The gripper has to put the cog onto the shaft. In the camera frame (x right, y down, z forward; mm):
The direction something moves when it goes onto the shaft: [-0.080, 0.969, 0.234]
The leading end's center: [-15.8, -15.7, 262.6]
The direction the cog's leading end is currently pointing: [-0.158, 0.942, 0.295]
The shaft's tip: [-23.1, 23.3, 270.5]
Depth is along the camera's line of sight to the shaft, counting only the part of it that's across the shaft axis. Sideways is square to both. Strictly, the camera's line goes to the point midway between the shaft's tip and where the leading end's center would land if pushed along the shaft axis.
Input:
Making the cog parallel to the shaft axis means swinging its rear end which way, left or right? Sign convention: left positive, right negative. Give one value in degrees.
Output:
4

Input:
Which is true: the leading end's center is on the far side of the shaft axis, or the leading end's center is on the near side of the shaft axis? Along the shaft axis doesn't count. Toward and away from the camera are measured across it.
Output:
far side

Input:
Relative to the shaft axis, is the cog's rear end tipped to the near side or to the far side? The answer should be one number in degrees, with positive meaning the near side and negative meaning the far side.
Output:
4

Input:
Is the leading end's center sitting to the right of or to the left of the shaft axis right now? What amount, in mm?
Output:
4.2 mm right
